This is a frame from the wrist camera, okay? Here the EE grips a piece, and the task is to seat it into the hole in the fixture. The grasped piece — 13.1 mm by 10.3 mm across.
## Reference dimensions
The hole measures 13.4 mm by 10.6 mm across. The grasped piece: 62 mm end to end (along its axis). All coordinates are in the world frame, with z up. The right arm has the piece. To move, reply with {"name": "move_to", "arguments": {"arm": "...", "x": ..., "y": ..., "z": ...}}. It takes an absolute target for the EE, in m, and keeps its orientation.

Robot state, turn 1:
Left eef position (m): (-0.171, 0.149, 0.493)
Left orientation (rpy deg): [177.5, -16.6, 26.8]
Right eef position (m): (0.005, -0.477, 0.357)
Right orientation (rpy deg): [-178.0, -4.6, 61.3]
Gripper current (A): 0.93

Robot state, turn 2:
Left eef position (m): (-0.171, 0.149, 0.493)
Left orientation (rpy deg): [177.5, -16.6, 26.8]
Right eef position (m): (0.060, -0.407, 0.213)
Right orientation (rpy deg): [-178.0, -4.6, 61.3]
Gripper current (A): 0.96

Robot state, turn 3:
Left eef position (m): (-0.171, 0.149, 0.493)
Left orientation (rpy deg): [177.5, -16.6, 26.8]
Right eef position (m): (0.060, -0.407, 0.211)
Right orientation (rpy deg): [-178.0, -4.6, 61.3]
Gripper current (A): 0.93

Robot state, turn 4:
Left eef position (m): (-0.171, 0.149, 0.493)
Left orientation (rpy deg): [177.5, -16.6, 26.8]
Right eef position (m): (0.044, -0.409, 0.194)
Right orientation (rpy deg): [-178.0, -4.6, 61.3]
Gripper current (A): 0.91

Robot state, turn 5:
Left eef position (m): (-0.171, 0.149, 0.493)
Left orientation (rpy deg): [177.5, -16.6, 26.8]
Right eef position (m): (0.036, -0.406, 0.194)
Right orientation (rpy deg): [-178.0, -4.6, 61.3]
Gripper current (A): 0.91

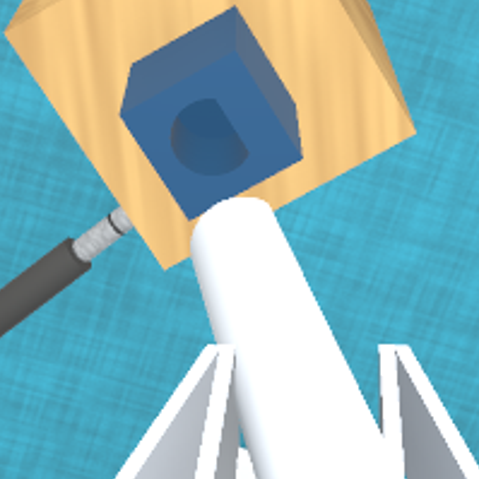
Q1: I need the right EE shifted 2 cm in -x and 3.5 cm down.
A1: {"name": "move_to", "arguments": {"arm": "right", "x": 0.016, "y": -0.406, "z": 0.159}}

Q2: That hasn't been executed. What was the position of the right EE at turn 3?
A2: (0.060, -0.407, 0.211)
